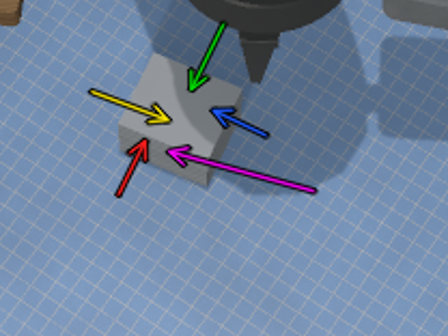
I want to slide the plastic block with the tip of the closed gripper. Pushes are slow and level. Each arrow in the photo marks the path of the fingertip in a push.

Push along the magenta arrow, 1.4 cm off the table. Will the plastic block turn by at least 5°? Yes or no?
Yes
